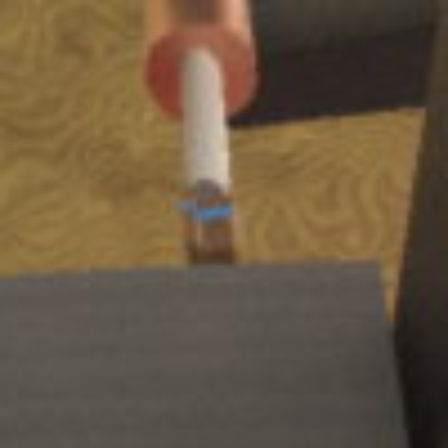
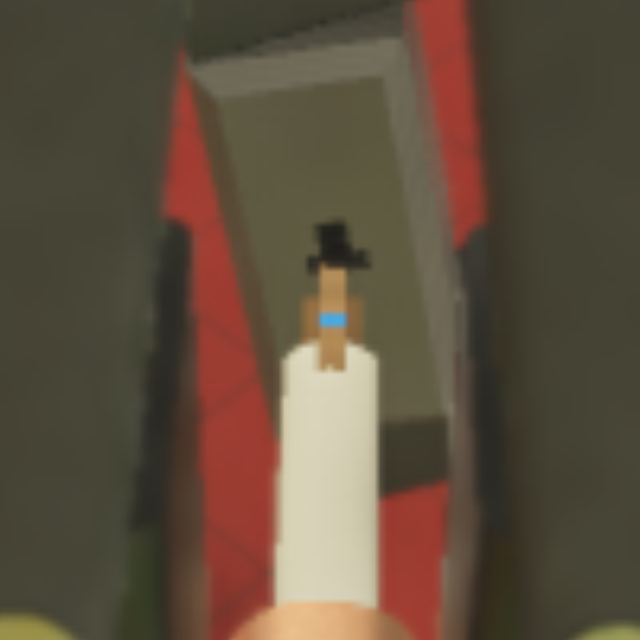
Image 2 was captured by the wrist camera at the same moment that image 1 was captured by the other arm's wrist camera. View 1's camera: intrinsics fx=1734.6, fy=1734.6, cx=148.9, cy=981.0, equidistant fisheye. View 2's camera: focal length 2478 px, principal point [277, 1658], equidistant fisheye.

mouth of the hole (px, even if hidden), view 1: [171, 335]
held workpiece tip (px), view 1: [212, 259]
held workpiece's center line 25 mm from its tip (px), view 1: [204, 127]
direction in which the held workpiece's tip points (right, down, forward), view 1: [0.00, 0.80, -0.60]
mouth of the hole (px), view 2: [335, 247]
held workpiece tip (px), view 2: [332, 289]
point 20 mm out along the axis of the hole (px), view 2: [339, 408]
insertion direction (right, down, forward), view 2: [0.00, -0.90, 0.44]
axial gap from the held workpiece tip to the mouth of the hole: 10.4 mm
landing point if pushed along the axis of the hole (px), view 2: [330, 210]
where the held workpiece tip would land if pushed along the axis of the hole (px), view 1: [213, 331]
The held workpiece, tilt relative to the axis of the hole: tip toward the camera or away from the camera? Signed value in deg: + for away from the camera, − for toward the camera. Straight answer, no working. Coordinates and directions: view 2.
-2
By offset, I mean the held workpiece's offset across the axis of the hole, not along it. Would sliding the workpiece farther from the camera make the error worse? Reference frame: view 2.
No
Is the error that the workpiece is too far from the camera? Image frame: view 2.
No
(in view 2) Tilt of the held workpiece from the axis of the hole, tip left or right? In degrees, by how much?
right, 1°
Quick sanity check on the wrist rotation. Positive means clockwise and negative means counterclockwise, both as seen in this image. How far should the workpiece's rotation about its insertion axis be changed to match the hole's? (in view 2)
-10°
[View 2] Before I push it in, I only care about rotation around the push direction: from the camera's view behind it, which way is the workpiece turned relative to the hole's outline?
Clockwise
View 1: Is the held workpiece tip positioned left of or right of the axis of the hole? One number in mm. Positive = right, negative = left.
3.1
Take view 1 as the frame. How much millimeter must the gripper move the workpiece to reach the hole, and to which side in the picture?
3.1 mm to the left
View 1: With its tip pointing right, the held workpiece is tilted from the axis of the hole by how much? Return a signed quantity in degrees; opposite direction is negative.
1
